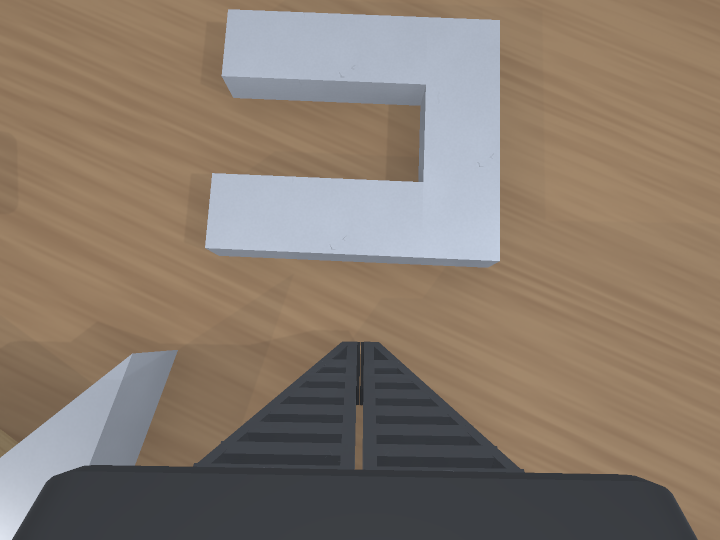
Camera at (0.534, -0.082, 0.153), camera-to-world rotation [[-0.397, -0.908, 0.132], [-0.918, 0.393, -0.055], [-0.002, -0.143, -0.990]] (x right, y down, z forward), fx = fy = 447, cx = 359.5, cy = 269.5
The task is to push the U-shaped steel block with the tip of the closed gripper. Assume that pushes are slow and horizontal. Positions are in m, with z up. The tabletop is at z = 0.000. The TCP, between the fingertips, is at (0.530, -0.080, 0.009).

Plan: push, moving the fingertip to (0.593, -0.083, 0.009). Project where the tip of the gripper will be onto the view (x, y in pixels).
(295, 172)

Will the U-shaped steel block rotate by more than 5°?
Yes.

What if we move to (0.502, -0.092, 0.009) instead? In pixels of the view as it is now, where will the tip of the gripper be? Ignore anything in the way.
(430, 417)

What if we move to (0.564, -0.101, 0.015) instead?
(377, 223)

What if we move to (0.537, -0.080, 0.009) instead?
(351, 328)
